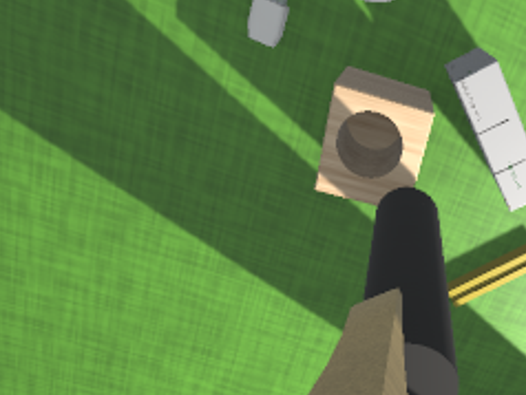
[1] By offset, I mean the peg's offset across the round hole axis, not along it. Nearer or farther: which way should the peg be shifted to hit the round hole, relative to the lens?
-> Nearer
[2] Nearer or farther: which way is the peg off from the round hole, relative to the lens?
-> Farther
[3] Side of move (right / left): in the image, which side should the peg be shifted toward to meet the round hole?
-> Left
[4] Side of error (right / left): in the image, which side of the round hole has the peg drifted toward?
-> Right
